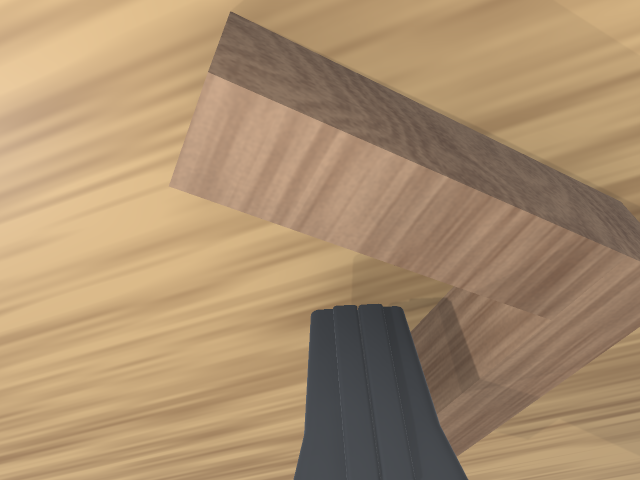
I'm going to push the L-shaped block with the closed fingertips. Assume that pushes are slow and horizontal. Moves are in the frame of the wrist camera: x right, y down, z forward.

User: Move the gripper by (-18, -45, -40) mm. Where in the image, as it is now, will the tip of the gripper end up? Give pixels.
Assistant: (263, 95)

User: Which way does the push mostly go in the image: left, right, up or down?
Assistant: up

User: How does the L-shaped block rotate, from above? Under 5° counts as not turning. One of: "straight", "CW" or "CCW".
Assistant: CW
